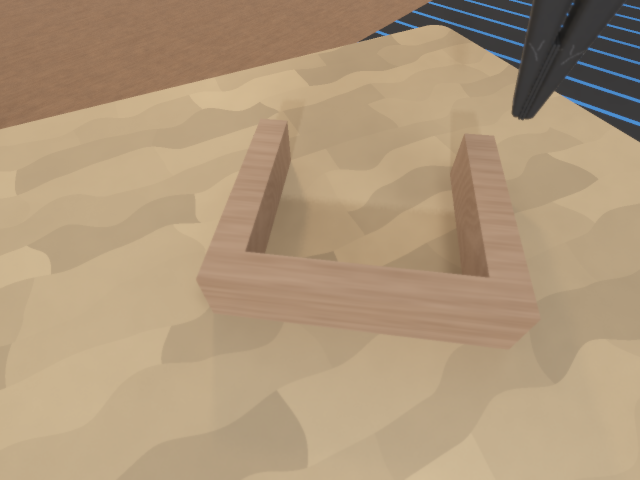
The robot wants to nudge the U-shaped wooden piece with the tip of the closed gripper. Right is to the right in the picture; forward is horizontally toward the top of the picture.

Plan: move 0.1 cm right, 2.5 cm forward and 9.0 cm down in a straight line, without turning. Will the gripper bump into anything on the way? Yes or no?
Yes
